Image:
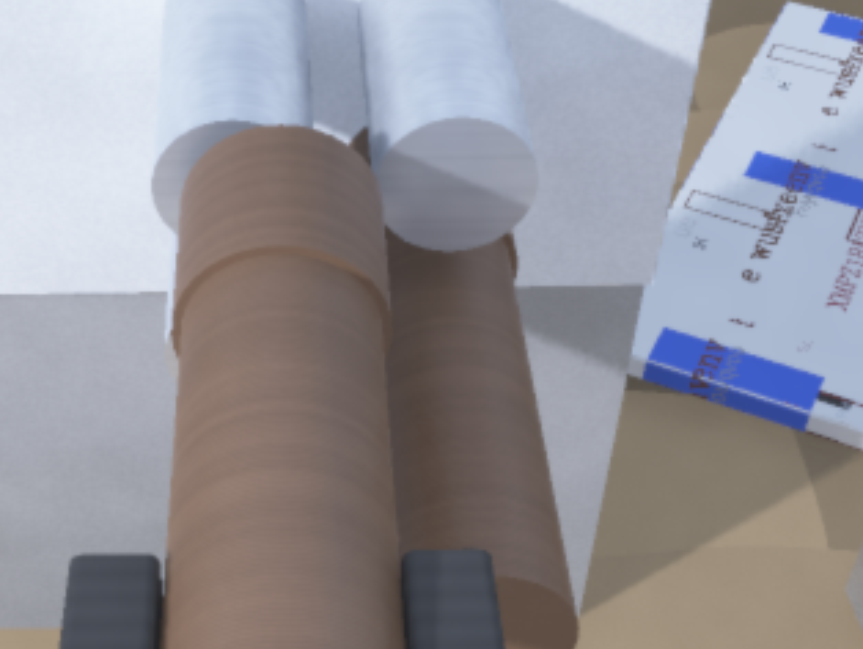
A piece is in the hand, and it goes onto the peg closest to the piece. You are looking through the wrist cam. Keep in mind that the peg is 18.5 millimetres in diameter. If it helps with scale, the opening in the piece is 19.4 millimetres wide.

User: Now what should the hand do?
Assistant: Move the piece 5.3 mm left and 1.1 mm towards the camera. Then guide it straight on.
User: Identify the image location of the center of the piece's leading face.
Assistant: (281, 208)
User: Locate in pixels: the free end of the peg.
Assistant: (234, 189)
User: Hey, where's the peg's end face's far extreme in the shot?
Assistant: (235, 254)
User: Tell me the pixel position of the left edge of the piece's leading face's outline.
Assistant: (180, 208)
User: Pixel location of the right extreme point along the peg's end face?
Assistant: (316, 189)
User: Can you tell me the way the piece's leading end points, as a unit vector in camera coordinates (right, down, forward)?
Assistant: [-0.01, -0.69, 0.72]
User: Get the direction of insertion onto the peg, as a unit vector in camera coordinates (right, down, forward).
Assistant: [-0.03, -0.70, 0.71]
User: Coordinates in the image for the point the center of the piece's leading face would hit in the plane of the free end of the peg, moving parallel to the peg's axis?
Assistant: (281, 197)
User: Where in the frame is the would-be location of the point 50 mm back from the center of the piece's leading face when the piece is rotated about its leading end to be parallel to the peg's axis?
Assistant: (290, 551)
